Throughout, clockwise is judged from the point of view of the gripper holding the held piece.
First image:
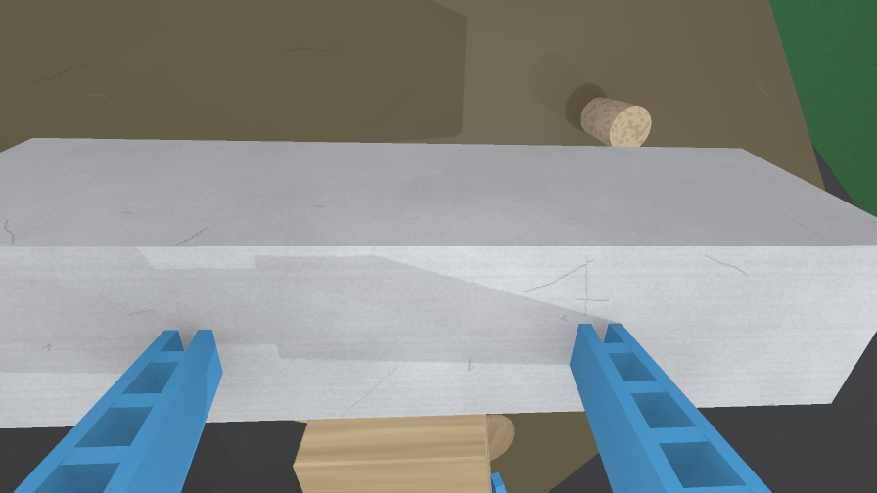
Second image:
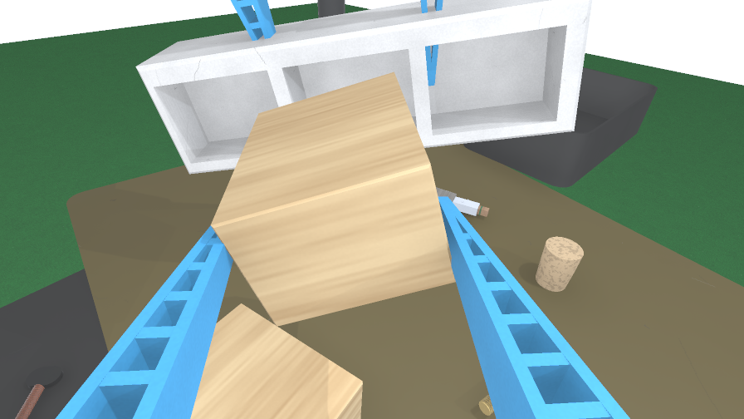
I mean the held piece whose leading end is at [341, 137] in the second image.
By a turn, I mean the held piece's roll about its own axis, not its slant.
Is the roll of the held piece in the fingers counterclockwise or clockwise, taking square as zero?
Counterclockwise

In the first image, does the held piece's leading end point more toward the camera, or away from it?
Toward

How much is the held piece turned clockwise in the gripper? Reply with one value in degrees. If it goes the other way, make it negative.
-17.4
